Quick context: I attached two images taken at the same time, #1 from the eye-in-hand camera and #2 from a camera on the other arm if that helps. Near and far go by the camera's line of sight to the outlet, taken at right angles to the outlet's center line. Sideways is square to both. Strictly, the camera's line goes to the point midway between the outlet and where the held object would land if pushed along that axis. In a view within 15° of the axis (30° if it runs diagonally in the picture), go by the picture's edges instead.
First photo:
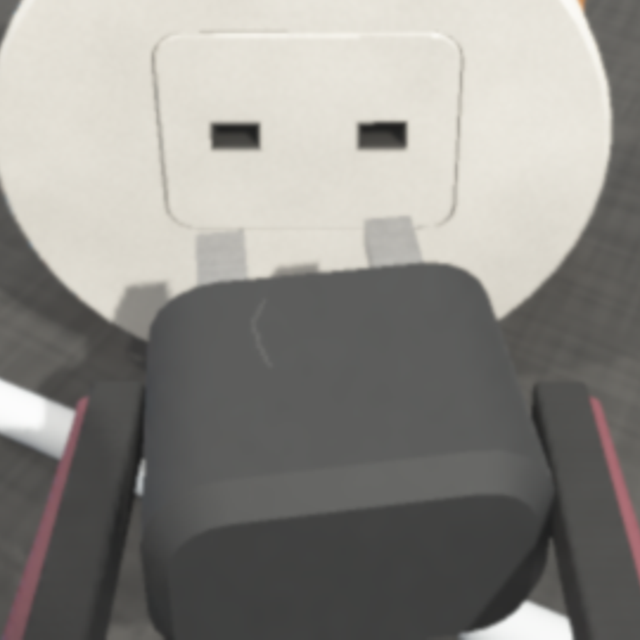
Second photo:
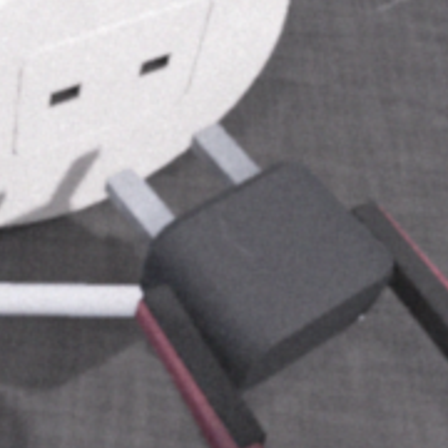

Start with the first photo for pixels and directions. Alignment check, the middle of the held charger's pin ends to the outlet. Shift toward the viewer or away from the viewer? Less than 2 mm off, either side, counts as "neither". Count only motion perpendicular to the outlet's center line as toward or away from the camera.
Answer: neither
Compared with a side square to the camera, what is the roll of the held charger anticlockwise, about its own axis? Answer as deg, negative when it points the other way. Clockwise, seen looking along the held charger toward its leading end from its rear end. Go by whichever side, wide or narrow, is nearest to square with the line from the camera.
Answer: -6
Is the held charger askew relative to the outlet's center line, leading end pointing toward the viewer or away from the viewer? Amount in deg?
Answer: 0 deg
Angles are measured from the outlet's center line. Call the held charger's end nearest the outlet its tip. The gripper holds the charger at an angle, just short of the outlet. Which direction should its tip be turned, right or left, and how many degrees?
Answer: Right, 8 degrees
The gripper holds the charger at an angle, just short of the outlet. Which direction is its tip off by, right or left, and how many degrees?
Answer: Left, 8 degrees
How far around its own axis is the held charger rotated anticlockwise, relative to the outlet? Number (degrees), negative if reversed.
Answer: 0
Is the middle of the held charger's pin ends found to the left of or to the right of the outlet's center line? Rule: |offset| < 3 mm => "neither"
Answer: neither
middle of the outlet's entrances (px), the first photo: (308, 136)
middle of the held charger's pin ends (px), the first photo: (304, 233)
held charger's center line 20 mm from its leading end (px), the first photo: (321, 352)
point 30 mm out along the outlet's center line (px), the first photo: (302, 281)
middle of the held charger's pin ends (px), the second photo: (159, 154)
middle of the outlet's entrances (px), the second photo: (110, 80)
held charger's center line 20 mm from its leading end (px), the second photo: (220, 225)
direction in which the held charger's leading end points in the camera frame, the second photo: [-0.53, -0.70, 0.47]
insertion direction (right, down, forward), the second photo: [-0.42, -0.74, 0.52]
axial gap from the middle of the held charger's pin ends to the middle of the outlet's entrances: 21 mm
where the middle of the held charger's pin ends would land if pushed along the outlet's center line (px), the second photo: (110, 80)
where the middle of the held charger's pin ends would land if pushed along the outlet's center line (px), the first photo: (308, 136)
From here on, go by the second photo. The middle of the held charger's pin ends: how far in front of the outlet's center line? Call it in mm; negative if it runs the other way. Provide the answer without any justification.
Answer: 0
